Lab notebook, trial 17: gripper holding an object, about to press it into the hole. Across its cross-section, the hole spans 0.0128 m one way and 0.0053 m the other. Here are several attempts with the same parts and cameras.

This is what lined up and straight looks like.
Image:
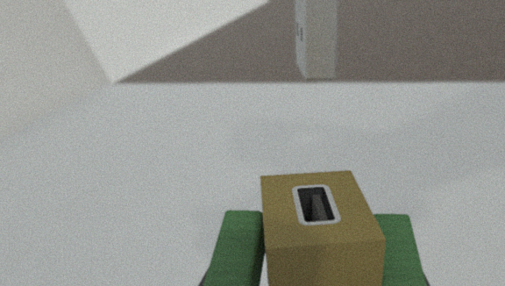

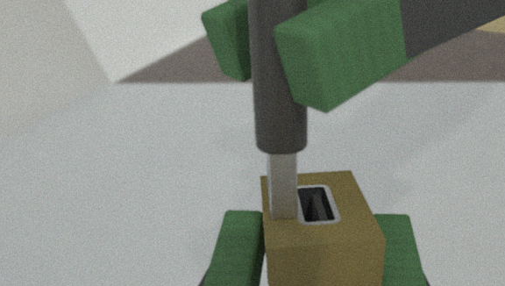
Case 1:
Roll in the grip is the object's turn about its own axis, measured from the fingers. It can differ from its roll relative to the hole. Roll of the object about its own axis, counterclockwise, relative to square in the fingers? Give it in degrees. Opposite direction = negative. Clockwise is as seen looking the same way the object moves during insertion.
-29

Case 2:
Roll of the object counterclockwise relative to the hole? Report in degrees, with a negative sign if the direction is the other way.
0

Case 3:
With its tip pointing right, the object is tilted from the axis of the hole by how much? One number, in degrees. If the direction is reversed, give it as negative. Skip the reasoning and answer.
-1

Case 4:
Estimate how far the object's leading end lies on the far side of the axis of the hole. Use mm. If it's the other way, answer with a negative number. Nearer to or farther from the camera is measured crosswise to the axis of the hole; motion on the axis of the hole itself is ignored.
-0.2

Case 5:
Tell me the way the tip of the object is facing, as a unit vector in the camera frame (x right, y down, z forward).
[-0.01, 0.88, 0.48]
